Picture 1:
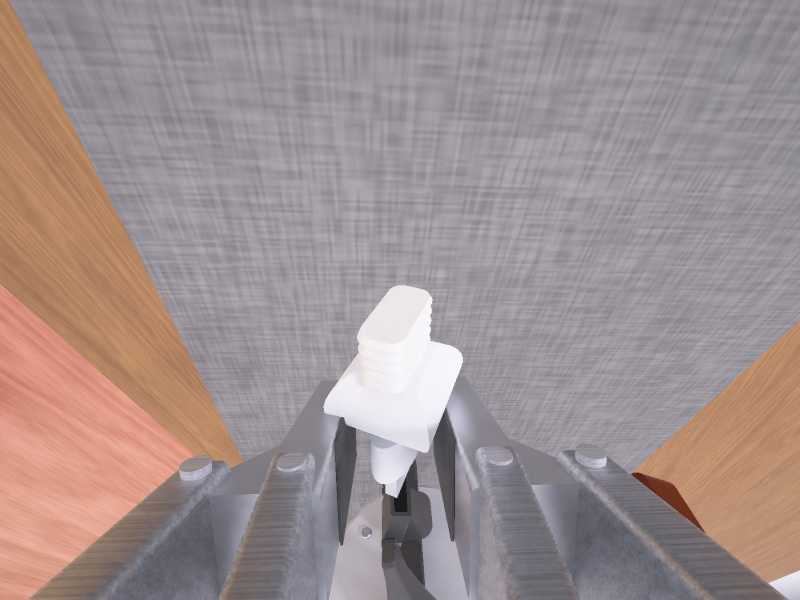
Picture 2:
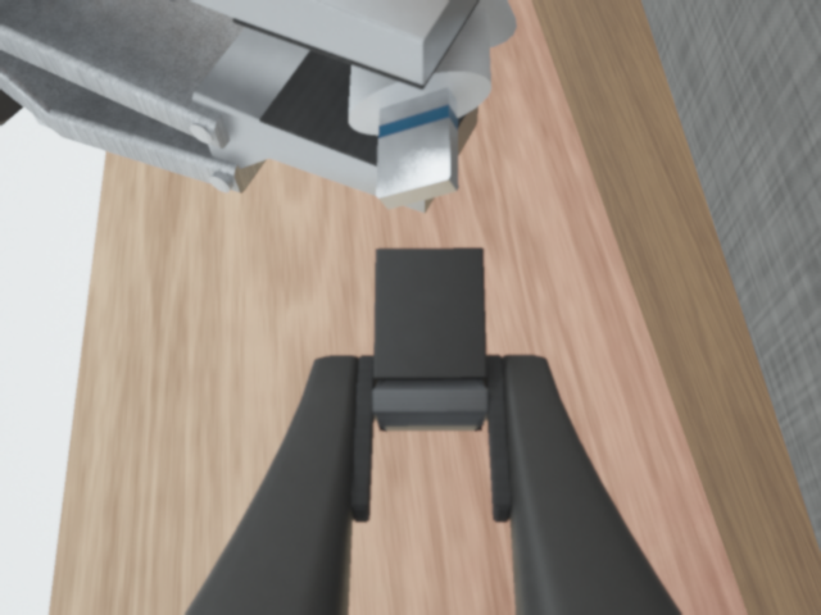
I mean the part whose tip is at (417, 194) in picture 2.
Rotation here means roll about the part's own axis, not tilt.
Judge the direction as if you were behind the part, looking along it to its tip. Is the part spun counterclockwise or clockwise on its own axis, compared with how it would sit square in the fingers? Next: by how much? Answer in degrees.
24° clockwise
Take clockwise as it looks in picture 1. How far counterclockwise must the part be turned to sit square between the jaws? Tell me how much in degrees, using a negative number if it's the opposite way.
24
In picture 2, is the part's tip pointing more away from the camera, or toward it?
Toward
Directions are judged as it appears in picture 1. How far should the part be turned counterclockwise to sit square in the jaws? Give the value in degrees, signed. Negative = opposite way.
24
